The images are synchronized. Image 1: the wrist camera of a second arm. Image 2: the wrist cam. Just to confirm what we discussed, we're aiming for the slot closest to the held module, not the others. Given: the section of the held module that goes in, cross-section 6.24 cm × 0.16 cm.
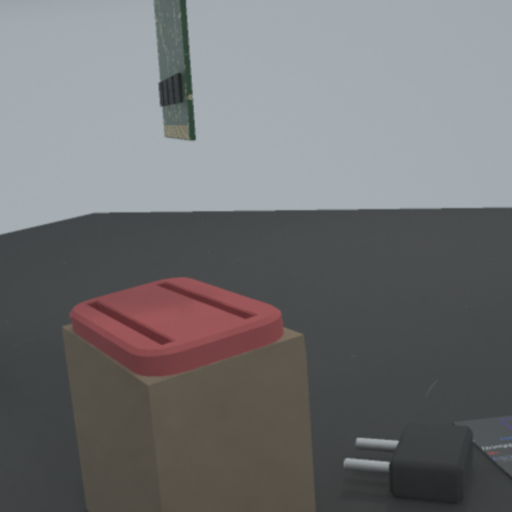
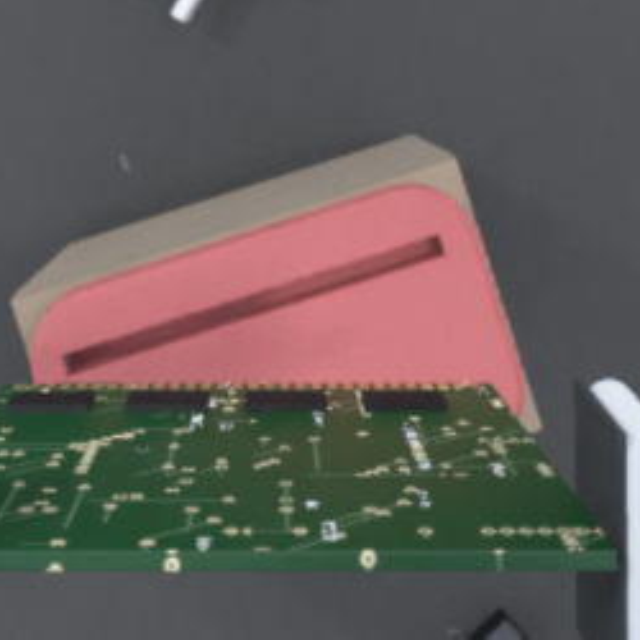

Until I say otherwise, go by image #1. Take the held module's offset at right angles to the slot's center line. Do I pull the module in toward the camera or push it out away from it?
Pull it in toward the camera, 1.8 mm.

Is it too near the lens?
No

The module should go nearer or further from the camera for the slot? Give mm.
Nearer, 1.8 mm.

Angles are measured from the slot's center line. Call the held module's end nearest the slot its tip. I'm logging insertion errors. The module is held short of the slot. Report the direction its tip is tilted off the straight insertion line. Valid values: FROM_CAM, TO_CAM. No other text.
TO_CAM

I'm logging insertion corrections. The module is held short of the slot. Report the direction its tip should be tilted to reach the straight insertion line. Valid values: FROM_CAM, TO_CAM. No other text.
FROM_CAM

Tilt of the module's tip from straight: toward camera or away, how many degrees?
Toward, 2°

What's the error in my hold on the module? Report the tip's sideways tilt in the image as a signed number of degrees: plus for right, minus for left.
-5°

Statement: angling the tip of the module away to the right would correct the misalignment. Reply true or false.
true

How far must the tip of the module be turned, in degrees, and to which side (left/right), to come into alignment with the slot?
5 degrees, right

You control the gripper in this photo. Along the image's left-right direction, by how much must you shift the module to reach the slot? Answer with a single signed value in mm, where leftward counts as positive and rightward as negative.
+1.4 mm

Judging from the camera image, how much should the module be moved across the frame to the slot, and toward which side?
1.4 mm toward the left
